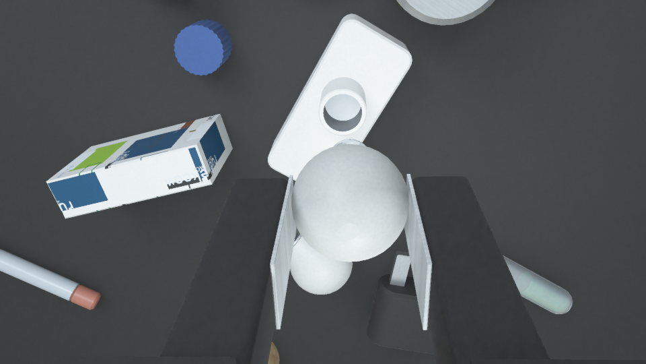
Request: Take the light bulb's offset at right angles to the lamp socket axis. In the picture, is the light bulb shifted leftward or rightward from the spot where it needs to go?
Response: It's shifted rightward.
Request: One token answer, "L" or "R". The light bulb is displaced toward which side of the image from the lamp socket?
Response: R
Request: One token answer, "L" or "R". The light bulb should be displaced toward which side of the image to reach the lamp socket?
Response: L
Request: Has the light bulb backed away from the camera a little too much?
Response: Yes
